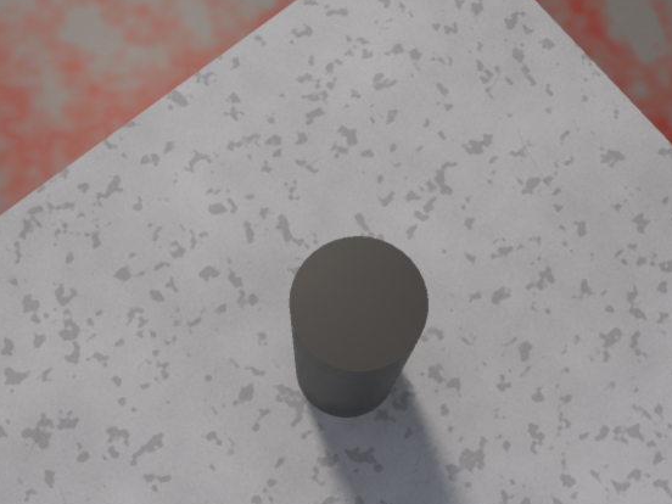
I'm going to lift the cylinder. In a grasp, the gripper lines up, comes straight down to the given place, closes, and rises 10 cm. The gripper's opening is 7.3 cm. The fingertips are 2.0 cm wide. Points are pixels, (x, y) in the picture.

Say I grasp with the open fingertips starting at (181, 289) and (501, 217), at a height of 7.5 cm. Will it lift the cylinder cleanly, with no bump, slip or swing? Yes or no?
Yes
